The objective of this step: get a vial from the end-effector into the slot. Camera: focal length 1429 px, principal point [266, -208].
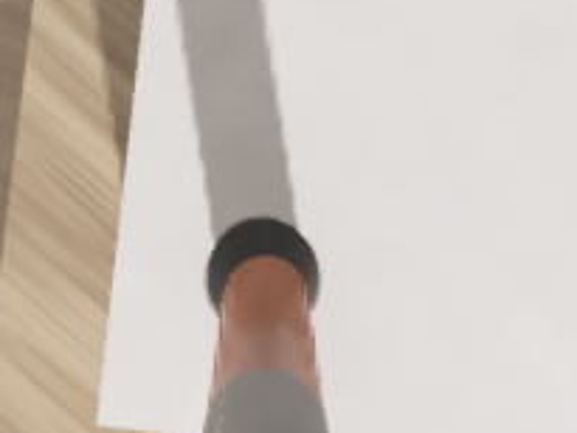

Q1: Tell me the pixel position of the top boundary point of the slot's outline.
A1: [262, 218]
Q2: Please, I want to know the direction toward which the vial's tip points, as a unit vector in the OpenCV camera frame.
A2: [0.00, 0.13, 0.99]
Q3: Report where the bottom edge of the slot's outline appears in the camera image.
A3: [262, 335]
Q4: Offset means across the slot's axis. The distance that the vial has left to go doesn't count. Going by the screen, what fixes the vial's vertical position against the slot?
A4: Bring it higher
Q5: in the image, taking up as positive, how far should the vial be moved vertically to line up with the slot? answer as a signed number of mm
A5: +2 mm
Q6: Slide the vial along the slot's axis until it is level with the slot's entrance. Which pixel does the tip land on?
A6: [265, 298]
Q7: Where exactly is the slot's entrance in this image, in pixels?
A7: [262, 276]
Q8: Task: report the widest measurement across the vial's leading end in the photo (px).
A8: 80 px
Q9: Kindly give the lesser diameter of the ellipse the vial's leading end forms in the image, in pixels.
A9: 77 px
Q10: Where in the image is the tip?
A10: [265, 298]
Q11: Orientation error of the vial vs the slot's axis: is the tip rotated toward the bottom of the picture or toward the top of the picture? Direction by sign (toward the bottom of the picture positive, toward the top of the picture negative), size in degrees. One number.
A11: 0
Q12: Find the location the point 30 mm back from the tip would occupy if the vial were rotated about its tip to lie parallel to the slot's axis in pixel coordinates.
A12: [265, 386]
